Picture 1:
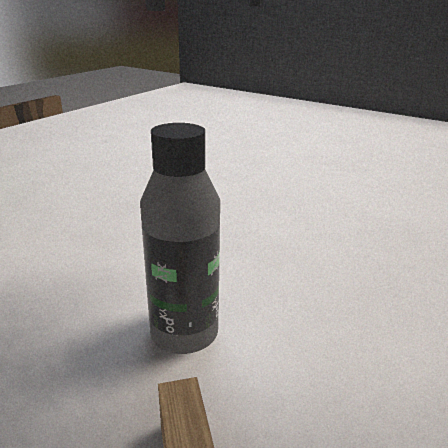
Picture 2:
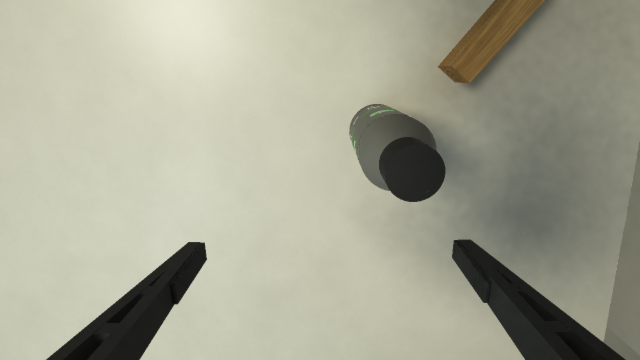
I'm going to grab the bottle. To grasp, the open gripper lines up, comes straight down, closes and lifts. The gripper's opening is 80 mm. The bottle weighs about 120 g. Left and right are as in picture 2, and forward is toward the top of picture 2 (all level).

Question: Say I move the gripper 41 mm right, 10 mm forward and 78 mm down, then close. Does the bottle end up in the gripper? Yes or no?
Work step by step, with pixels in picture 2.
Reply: Open fingertips: (329, 163) and (480, 161)
Their height above the table: 110 mm
Way in: clear.
The fingers overlap it by 23 mm from their tips.
Width at the pads: 28 mm
Once gripped, the pads press on it head-on.
Weight: about 120 g
Center of mass: (387, 143), 0 mm horizontally from the middle of where it's gripped
The pads can hold that.
Answer: Yes
